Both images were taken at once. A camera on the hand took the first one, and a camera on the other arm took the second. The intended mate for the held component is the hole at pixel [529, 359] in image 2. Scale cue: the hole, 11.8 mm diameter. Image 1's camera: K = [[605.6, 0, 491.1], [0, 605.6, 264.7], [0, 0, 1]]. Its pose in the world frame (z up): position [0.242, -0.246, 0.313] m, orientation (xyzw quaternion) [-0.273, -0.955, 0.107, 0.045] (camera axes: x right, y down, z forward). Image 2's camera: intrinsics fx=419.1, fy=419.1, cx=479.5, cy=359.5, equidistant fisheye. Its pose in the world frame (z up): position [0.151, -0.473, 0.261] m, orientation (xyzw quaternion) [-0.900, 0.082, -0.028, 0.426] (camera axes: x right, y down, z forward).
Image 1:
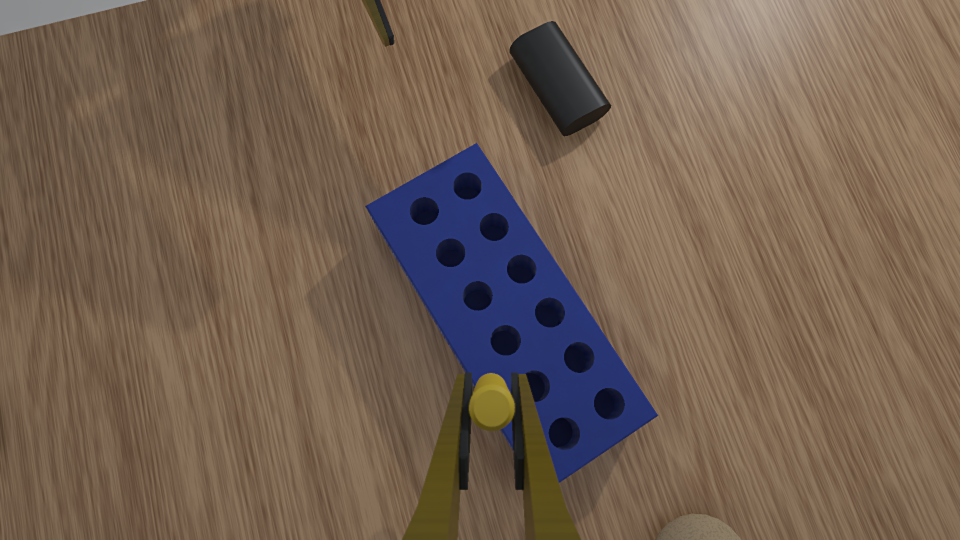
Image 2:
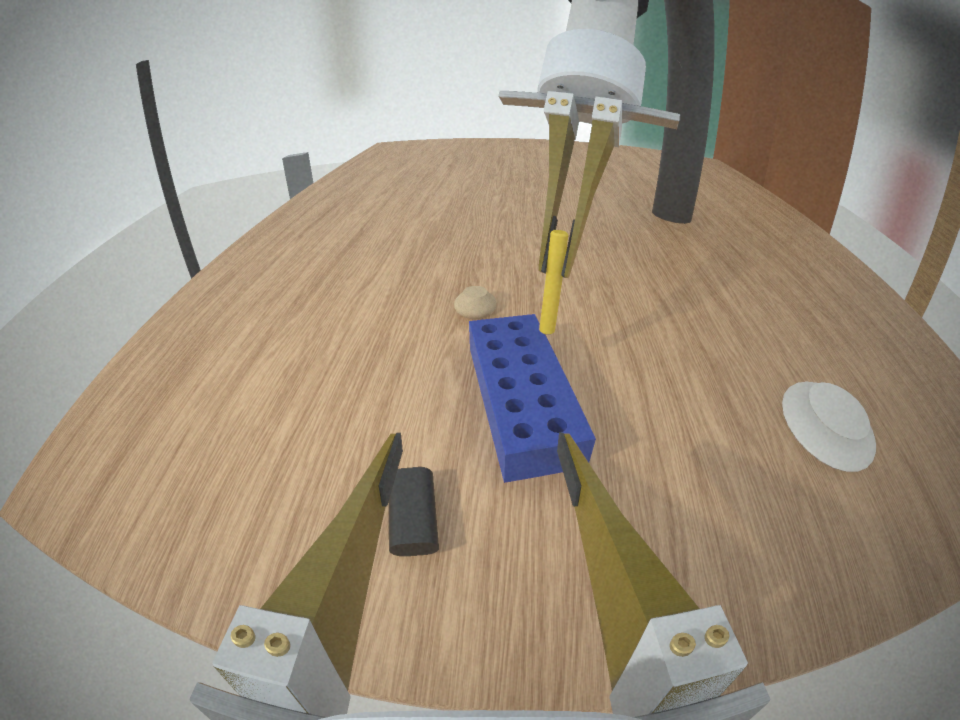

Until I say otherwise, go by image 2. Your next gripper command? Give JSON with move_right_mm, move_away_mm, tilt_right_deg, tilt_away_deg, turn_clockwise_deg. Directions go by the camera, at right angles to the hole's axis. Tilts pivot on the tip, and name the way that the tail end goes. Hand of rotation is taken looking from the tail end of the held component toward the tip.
{"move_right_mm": -10.0, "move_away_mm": -16.8, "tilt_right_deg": -3, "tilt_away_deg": -5, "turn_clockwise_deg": 0}
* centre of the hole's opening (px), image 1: [505, 340]
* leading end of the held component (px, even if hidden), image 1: [491, 388]
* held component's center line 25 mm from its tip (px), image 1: [491, 393]
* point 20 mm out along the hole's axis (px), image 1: [508, 334]
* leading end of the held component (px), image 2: [546, 331]
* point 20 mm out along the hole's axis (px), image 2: [531, 335]
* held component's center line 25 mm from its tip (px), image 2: [551, 299]
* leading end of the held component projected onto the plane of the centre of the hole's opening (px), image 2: [545, 345]
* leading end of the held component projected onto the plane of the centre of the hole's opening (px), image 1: [490, 389]
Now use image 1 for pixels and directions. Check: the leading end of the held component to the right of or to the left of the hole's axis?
left
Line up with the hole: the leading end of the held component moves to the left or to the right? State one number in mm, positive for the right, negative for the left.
6.0
